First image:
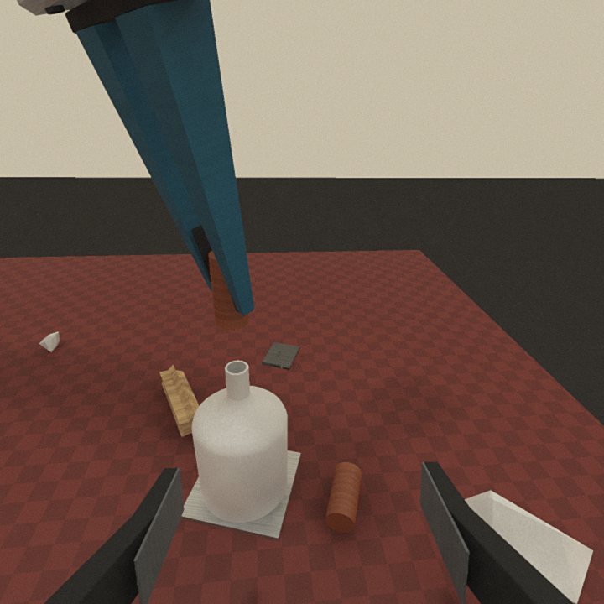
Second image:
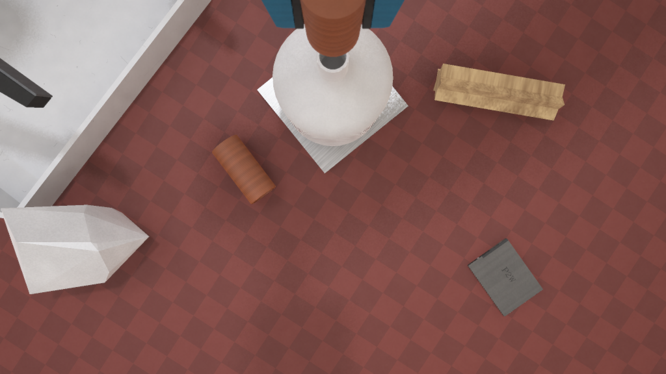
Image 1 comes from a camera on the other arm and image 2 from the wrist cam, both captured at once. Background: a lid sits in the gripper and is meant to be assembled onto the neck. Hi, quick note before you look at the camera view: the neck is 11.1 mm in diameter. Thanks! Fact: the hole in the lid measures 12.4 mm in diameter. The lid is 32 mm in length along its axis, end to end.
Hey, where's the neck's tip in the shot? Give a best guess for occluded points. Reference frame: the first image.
(236, 367)

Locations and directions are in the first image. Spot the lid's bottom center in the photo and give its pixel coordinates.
(232, 321)

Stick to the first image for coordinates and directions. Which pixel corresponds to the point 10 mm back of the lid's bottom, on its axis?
(230, 301)

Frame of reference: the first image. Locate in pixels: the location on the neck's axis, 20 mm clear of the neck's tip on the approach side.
(234, 331)

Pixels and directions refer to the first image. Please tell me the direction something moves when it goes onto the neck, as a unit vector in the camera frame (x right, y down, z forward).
[-0.02, 0.88, 0.47]

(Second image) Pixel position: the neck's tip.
(332, 55)

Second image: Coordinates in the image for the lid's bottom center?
(332, 30)

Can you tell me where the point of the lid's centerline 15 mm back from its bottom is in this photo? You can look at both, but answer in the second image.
(332, 11)

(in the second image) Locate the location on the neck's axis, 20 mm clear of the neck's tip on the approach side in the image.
(332, 38)

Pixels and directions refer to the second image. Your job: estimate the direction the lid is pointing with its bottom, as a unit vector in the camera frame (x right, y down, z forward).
[0.00, -0.01, 1.00]

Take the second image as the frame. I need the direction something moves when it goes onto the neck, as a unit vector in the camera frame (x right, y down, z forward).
[0.00, -0.01, 1.00]

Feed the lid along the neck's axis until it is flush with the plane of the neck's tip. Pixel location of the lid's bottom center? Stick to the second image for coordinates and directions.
(332, 54)

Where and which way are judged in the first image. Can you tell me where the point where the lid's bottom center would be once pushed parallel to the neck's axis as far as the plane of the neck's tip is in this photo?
(235, 367)

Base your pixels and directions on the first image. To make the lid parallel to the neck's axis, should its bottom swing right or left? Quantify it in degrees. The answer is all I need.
0°

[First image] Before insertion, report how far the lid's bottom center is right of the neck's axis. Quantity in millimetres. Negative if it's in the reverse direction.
-1

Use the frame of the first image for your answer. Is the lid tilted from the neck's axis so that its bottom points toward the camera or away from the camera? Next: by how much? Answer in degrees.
0°

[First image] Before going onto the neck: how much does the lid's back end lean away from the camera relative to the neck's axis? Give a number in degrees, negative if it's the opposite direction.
0
